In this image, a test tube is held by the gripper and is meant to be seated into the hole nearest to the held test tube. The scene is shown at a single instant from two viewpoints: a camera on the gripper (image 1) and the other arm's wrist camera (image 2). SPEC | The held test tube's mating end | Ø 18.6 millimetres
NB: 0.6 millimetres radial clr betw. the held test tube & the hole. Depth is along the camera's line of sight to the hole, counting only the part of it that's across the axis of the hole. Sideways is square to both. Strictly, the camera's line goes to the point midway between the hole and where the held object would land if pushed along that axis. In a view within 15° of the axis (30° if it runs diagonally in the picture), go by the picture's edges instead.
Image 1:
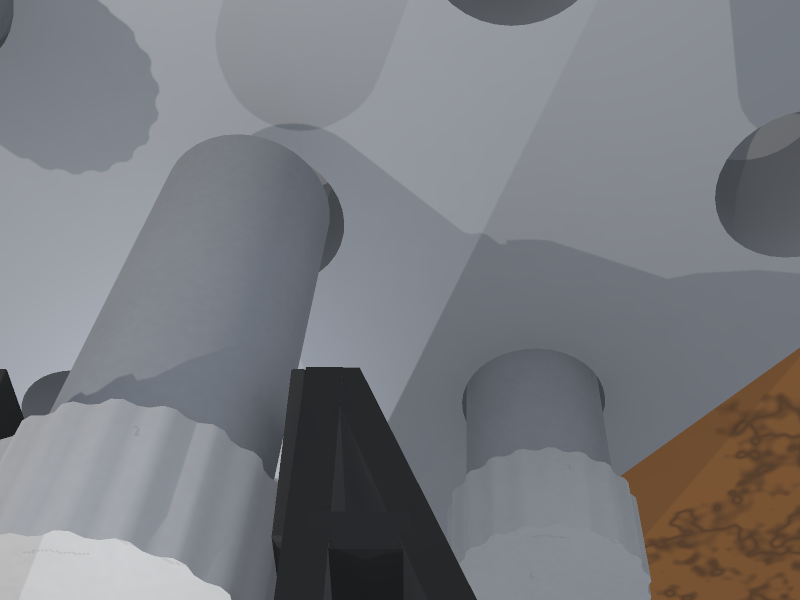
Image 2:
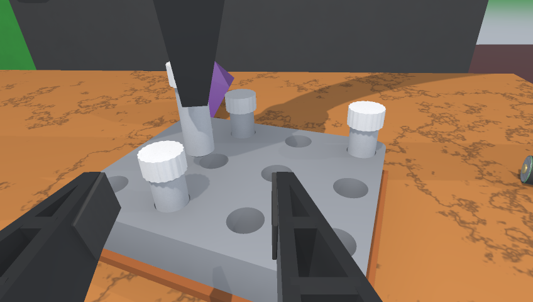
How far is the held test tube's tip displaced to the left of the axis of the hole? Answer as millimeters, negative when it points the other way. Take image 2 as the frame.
8
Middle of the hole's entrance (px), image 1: [265, 220]
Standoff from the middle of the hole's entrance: 9 mm

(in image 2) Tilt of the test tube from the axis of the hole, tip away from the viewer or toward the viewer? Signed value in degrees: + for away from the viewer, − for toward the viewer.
0
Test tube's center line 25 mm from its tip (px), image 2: [195, 115]
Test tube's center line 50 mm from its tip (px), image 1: [126, 554]
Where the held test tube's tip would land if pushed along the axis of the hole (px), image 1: [262, 165]
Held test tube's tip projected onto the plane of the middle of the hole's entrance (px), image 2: [202, 162]
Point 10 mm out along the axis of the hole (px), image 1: [250, 264]
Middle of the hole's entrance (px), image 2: [213, 160]
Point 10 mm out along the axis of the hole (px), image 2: [212, 148]
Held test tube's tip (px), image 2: [200, 150]
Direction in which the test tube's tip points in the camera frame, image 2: [0.03, 0.87, 0.49]
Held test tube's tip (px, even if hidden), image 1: [248, 205]

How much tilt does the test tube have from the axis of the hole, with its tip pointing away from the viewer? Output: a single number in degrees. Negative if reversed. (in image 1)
0
